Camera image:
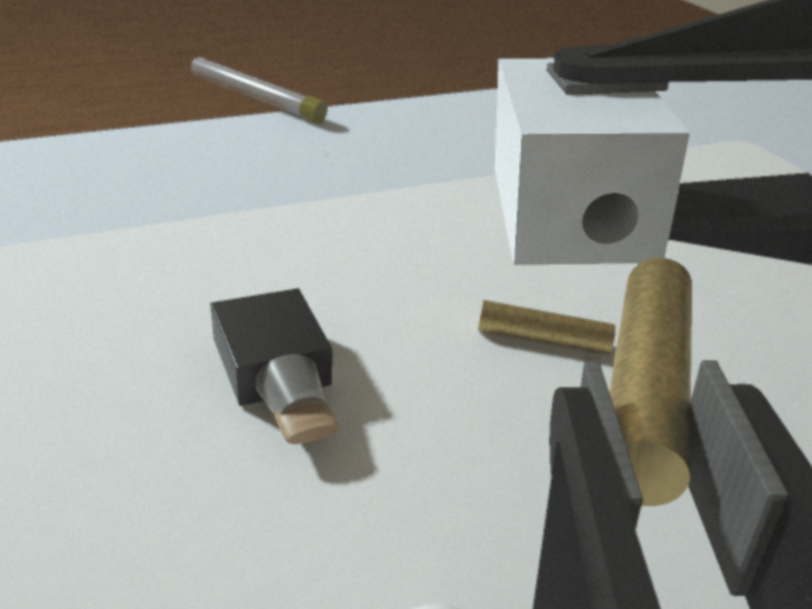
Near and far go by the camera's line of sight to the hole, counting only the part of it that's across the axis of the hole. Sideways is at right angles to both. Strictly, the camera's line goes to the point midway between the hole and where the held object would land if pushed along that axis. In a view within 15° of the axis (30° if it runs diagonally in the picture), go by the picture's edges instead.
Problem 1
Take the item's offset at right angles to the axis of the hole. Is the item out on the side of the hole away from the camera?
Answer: Yes

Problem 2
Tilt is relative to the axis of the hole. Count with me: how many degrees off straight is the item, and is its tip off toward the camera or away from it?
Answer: 10 degrees, away from the camera.

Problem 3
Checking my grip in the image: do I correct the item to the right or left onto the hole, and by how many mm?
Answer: Left, 3.3 mm

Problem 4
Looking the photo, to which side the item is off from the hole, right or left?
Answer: Right

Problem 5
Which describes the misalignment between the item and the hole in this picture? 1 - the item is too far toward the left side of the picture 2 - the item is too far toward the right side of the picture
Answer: 2

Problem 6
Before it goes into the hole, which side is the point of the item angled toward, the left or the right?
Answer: It's angled toward the right.

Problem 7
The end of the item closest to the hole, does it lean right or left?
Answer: It leans right.
